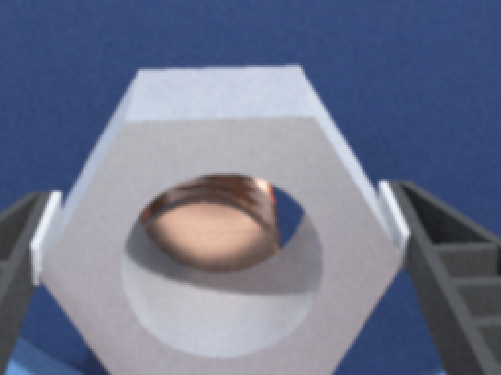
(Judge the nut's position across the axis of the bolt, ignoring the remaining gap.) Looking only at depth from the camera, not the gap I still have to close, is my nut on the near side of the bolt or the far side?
It's on the near side.
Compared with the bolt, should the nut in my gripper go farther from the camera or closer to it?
It should go farther from the camera.
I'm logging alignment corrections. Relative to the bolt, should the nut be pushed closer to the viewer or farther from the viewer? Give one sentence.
It should be pushed farther from the viewer.
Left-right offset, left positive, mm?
-3 mm
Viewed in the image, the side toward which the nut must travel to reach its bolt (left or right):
Left
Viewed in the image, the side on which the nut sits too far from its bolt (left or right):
Right
